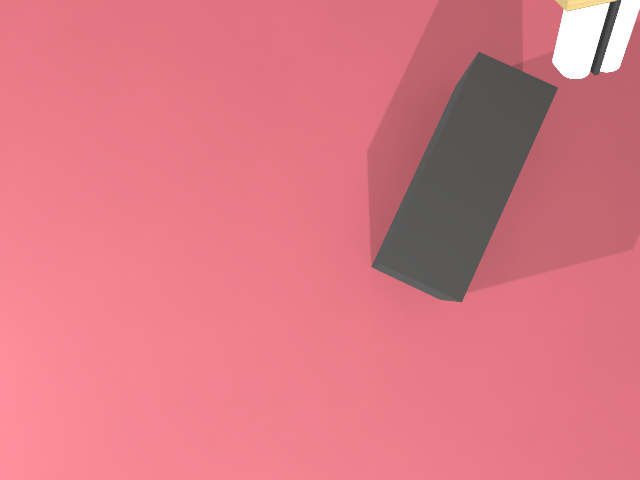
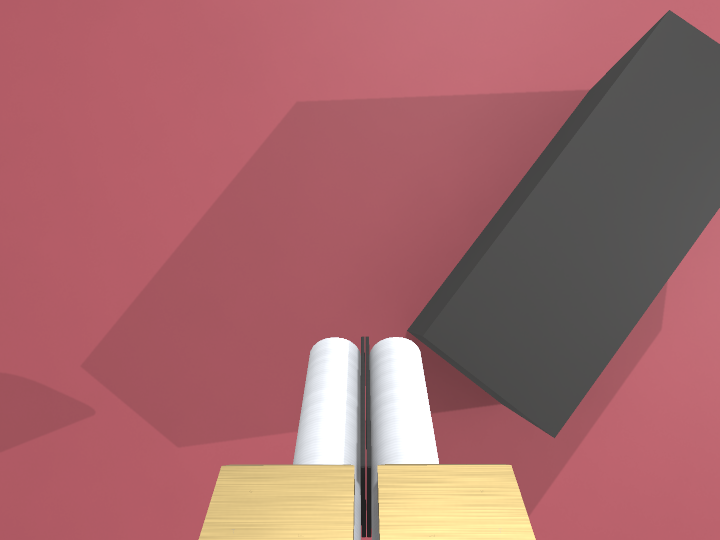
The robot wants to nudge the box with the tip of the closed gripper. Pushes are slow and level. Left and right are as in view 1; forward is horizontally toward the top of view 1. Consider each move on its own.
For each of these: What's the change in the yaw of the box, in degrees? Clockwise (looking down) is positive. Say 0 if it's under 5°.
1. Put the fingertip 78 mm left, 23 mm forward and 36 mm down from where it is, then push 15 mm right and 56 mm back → 18
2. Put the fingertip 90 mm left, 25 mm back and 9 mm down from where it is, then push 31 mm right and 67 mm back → -22
